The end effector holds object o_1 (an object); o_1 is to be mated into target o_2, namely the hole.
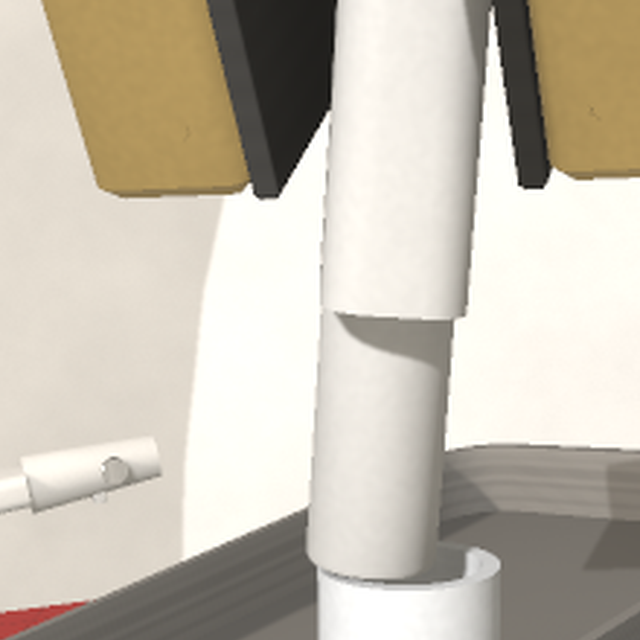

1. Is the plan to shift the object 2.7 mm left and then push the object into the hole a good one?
Not yet. That move goes the wrong way. Swing the object's rear end 4.4° left and 2.8° away from the camera, pivoting on its tip. Move the object 2.7 mm right. Then guide it straight in.
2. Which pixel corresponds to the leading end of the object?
(370, 558)
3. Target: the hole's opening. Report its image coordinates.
(409, 564)
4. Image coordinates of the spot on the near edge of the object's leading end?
(370, 579)
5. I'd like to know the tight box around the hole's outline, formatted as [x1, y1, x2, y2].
[336, 544, 482, 585]
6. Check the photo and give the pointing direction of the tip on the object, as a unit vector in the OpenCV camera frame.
[-0.07, 0.98, 0.19]
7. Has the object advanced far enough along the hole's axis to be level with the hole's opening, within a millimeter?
yes
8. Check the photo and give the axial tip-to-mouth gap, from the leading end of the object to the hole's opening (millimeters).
0.5
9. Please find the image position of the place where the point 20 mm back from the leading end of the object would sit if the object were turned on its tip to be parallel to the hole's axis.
(367, 270)
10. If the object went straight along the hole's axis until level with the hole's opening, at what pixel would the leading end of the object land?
(371, 566)
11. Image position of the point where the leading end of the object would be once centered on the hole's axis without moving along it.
(409, 556)
